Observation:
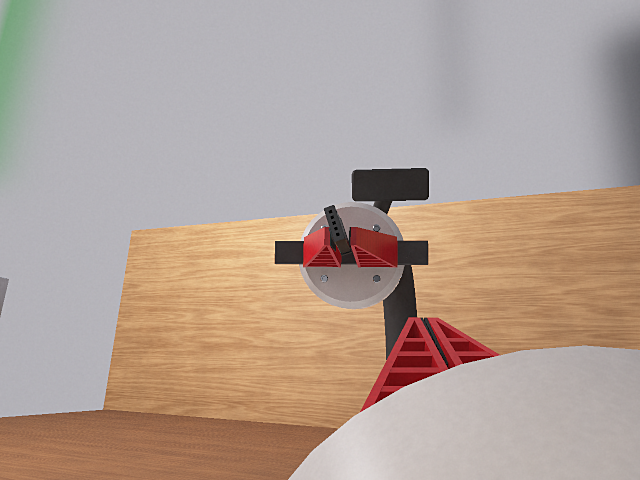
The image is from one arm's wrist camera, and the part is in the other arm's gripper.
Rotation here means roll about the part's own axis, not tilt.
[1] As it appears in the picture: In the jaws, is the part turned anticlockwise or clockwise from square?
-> Anticlockwise
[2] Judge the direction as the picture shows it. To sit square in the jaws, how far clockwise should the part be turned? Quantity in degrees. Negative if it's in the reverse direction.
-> 19
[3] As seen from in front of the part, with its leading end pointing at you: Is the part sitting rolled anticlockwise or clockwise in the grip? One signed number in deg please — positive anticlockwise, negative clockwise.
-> 19
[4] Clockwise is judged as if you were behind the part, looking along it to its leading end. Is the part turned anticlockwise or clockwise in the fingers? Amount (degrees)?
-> Clockwise, 19 degrees
